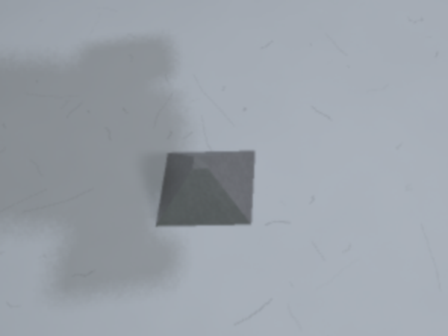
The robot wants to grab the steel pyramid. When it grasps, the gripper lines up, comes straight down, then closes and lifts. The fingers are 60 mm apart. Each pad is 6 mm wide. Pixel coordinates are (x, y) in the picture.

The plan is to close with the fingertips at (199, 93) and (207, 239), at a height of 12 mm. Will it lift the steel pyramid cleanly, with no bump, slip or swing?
No.
